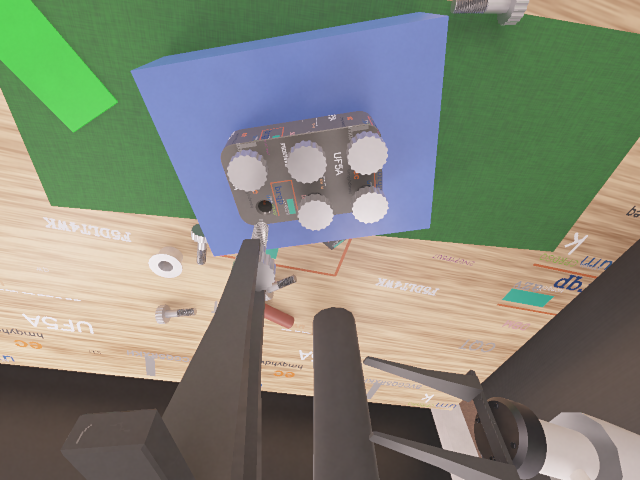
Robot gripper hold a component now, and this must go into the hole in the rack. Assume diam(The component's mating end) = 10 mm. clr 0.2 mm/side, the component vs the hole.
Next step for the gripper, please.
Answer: It's lined up and straight, so slide it straight in.
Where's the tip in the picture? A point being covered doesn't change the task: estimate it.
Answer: (261, 227)
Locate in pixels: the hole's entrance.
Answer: (265, 207)
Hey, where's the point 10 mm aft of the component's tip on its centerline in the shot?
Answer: (259, 236)
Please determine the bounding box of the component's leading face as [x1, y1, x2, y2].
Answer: [254, 221, 268, 233]
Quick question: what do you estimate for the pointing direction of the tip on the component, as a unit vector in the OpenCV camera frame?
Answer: [-0.04, -0.60, 0.80]
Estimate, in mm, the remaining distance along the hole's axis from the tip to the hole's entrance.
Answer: 24.7 mm
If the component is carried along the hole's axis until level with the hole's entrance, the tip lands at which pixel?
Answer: (265, 207)
